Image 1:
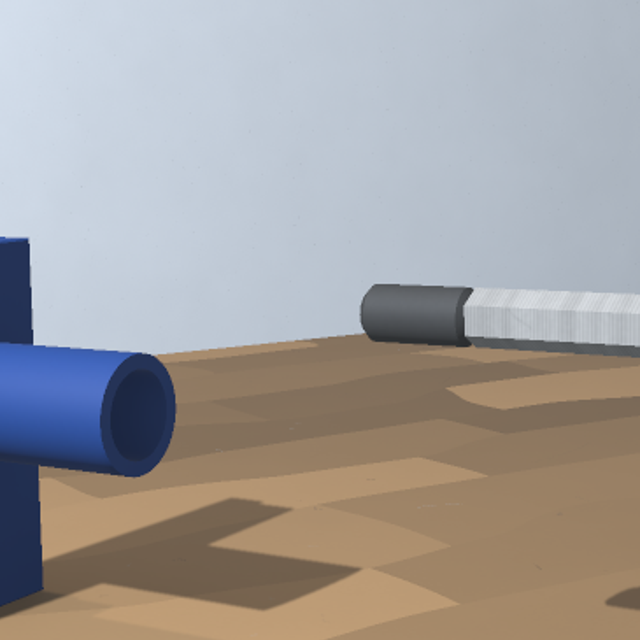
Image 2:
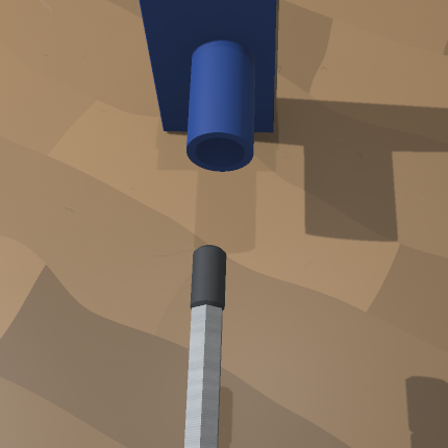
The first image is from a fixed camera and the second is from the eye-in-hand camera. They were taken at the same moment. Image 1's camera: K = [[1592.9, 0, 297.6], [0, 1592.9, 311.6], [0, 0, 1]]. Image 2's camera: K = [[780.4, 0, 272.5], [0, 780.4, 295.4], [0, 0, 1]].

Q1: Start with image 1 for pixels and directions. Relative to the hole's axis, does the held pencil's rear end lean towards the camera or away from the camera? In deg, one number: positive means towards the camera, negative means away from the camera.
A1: 0.0
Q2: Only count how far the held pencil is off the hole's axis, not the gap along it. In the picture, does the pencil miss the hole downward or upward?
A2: It misses upward in the picture.
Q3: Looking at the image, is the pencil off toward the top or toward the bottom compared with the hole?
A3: It's off toward the top of the image.
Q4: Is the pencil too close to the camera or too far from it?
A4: Too close
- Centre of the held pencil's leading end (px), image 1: [370, 312]
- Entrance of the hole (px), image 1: [139, 415]
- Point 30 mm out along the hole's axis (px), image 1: [321, 433]
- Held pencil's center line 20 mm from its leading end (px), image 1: [514, 319]
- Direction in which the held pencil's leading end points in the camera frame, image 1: [-0.85, -0.04, 0.52]
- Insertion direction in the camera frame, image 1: [-0.85, -0.04, 0.52]
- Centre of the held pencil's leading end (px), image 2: [209, 250]
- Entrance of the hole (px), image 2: [220, 152]
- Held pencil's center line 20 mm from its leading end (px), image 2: [206, 334]
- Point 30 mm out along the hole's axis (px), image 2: [216, 254]
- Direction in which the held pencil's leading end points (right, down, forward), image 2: [0.00, -0.91, 0.42]
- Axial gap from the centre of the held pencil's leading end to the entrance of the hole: 38 mm
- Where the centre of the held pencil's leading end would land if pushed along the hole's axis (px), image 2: [215, 113]
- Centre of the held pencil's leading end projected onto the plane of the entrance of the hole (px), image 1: [134, 300]
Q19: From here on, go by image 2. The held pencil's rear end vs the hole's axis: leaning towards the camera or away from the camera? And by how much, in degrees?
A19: 0.0 deg
